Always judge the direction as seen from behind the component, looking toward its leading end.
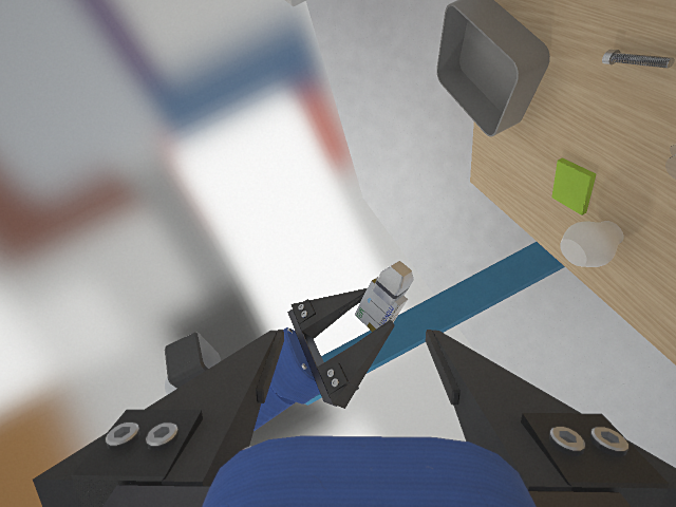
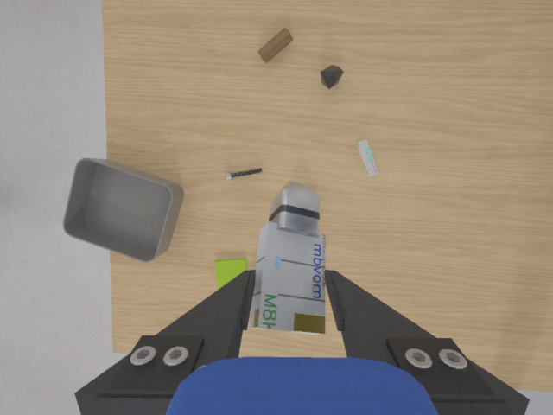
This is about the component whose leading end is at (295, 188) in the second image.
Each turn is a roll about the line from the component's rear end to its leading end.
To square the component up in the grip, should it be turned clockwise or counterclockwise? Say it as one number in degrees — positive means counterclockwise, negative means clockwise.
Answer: 22
